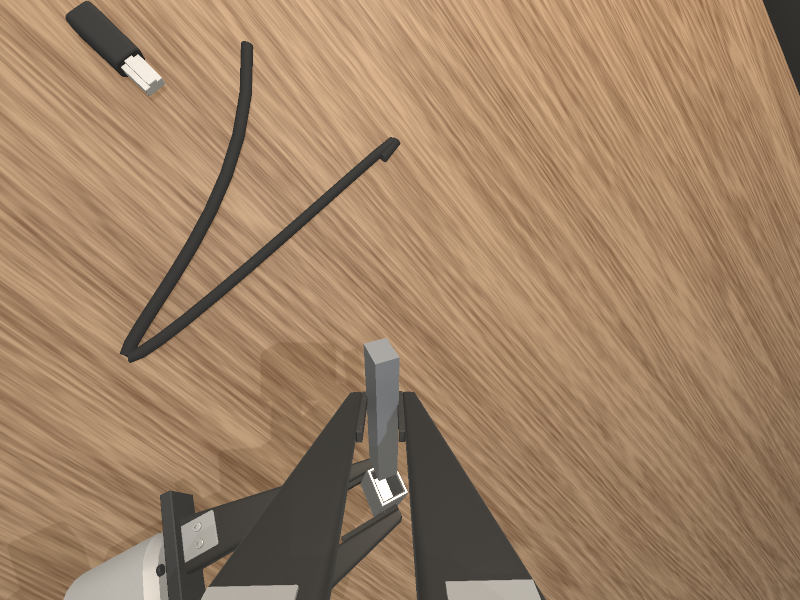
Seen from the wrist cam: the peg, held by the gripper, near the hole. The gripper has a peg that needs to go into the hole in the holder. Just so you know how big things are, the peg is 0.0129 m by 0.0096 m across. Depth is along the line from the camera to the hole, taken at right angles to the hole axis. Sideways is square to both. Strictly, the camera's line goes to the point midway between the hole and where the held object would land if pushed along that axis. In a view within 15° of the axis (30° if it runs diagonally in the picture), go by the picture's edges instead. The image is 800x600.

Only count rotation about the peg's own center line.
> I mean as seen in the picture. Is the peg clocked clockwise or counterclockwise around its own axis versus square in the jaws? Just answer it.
Counterclockwise

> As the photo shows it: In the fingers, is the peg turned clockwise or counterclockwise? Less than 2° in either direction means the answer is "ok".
Counterclockwise
